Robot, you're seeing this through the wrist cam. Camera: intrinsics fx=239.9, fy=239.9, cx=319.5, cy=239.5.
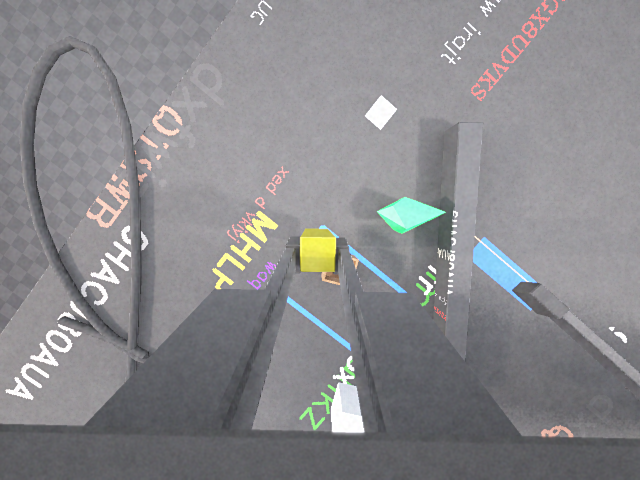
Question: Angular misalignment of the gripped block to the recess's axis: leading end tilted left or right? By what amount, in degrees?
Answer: 1° left
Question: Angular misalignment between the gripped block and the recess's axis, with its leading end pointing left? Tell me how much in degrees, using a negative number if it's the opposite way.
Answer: 1
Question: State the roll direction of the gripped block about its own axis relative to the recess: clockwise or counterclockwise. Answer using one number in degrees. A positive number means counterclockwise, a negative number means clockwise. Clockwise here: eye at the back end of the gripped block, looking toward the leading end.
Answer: 14
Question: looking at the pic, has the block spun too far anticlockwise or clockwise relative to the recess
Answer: anticlockwise
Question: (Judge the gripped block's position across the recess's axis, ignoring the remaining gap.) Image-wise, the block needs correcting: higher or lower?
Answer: Lower
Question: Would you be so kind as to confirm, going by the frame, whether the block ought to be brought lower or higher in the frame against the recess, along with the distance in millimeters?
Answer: Lower, 21.1 mm
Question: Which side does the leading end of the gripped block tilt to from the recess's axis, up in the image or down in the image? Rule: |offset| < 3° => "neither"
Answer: neither
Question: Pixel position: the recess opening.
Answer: (340,270)
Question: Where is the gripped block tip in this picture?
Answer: (316,239)
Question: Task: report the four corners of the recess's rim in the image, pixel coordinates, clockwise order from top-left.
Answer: (331,254), (356,261), (349,285), (324,279)
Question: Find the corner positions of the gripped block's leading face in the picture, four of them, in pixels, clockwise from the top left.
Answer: (305,228), (328,228), (327,250), (305,250)
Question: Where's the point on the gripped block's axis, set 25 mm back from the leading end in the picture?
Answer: (317,244)
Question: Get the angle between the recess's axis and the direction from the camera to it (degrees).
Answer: 14
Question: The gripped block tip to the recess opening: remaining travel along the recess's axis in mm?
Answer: Can't tell exactly when looking along the axis: about 0 to 3 mm. A look from the side would settle it.
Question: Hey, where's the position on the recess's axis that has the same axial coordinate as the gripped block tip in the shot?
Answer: (340,270)
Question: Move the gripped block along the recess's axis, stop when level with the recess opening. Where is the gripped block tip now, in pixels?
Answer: (316,239)
